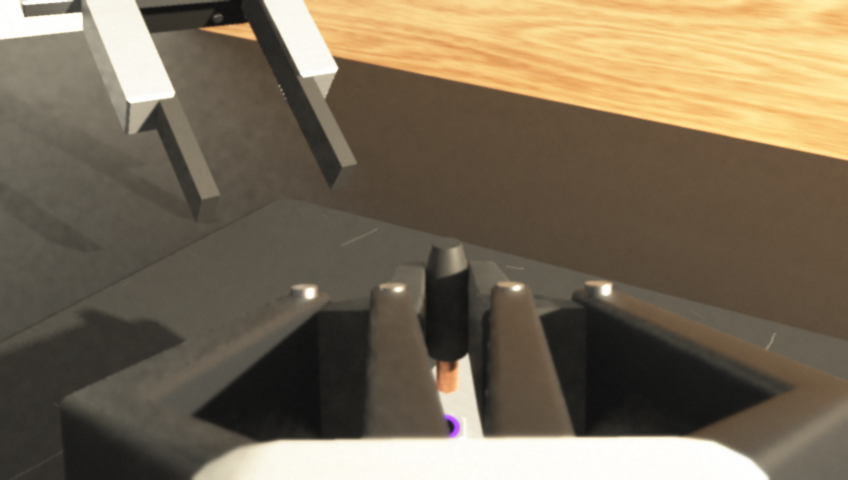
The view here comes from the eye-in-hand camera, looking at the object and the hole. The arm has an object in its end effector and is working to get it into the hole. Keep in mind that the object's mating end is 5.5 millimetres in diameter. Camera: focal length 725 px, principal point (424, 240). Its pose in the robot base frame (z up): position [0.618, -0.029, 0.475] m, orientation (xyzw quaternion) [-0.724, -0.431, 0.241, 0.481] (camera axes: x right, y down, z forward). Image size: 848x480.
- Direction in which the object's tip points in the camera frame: [0.02, 0.92, 0.39]
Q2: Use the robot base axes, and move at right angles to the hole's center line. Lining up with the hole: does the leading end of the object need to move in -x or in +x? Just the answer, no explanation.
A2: +x
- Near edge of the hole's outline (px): (443, 436)
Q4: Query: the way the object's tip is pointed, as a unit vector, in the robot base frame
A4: [0.07, 0.06, -1.00]
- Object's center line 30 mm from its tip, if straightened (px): (445, 292)
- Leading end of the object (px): (447, 389)
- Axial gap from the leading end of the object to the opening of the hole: 9 mm
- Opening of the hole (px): (443, 427)
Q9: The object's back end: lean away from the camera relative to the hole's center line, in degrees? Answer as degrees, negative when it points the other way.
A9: 11
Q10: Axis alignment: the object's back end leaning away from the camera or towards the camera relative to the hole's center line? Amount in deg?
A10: Away, 11°
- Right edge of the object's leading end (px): (455, 389)
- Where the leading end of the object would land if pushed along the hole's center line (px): (448, 415)
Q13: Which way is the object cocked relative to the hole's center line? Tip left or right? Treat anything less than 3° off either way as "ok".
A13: ok
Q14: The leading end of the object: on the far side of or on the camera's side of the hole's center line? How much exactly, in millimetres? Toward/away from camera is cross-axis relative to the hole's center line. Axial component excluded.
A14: Far side, 4 mm
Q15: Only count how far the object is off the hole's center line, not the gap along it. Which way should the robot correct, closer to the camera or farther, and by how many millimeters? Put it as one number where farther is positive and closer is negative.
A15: -4 mm
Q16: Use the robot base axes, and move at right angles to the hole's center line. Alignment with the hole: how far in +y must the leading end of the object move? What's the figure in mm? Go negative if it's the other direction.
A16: -3
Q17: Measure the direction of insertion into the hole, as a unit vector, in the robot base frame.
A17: [-0.09, 0.17, -0.98]
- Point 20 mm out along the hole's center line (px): (441, 368)
